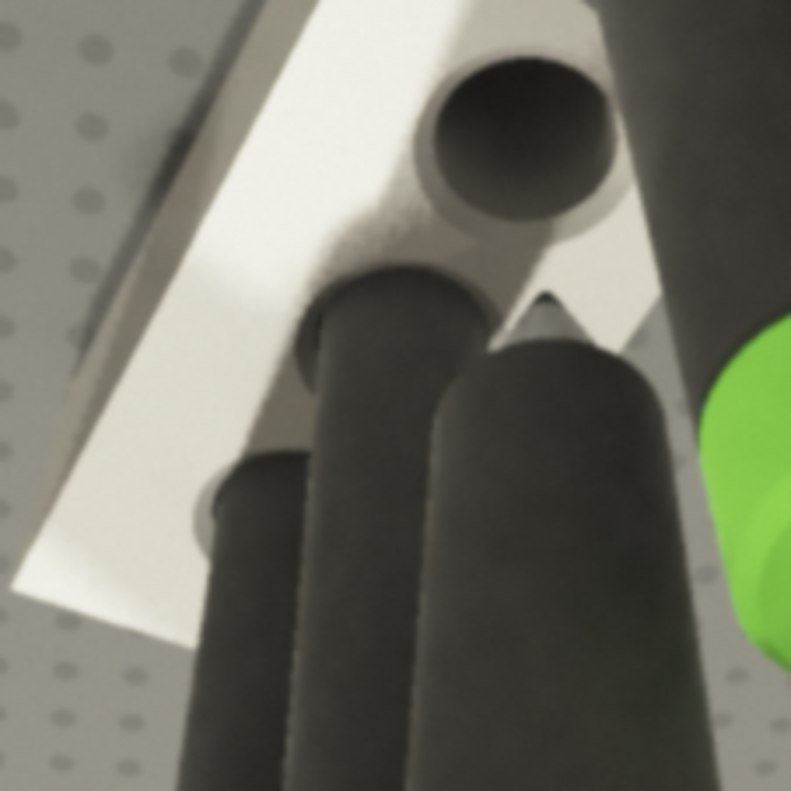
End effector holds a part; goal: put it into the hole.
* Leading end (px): (545, 299)
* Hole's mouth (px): (527, 151)
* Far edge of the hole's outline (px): (537, 231)
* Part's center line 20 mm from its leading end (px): (550, 440)
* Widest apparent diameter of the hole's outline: 188 px
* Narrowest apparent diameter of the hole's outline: 166 px
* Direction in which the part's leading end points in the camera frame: [-0.05, -0.50, 0.87]
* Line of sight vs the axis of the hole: 28 degrees
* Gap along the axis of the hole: 25.1 mm
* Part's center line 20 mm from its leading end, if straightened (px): (565, 456)
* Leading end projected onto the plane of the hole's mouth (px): (527, 150)
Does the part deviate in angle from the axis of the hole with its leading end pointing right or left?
Right
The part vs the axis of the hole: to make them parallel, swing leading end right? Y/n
No
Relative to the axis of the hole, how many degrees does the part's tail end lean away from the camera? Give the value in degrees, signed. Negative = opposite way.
-4
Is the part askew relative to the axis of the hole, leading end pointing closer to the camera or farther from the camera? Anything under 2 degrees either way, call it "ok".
Farther
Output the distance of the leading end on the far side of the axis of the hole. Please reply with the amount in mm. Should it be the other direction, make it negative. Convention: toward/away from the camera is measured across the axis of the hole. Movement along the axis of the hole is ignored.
-0.1
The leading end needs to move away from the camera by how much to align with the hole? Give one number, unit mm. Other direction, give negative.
0.1
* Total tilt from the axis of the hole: 5 degrees
